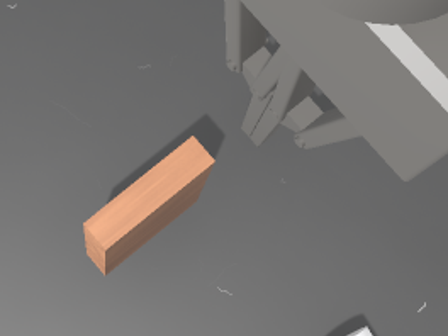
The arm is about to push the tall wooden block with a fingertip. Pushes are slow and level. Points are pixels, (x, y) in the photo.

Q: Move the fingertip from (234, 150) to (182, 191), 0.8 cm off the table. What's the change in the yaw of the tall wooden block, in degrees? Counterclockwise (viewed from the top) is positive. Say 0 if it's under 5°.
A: 0

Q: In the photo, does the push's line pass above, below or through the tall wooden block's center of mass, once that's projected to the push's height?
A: Through it
